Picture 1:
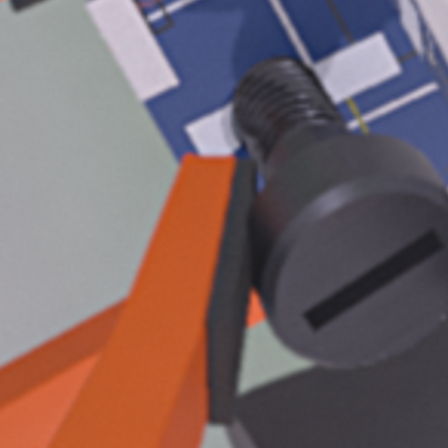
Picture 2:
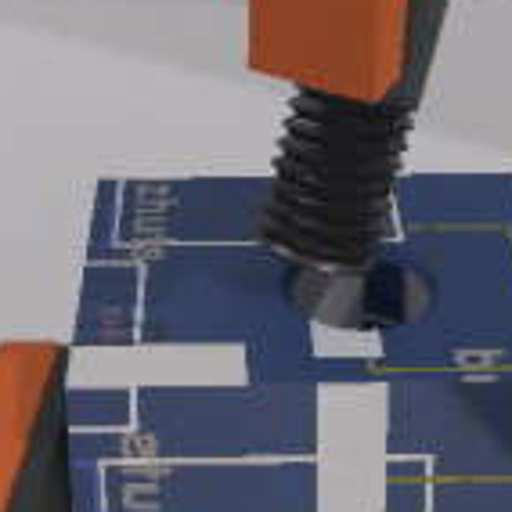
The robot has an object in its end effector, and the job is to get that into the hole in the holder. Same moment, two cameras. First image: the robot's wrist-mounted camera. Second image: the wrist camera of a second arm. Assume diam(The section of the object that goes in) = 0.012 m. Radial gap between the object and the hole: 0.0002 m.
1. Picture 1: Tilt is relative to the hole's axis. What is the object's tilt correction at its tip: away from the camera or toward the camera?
The tip needs 5° away from the camera.
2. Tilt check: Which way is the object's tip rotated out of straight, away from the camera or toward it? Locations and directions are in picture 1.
The tip is rotated 5° toward the camera.
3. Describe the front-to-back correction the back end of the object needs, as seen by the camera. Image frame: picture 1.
Leaning toward the camera
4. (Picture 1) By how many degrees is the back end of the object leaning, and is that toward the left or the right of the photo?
20°, toward the right.
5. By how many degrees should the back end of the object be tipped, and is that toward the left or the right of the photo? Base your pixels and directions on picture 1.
20°, toward the left.
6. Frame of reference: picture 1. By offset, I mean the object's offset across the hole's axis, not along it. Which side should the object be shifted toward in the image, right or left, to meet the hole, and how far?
Right, 0.7 mm
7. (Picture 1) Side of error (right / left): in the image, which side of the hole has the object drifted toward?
Left
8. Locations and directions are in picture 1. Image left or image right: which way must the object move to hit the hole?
Image right
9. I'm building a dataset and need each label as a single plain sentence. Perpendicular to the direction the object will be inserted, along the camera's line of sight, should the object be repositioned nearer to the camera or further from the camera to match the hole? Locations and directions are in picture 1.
It should be repositioned further from the camera.
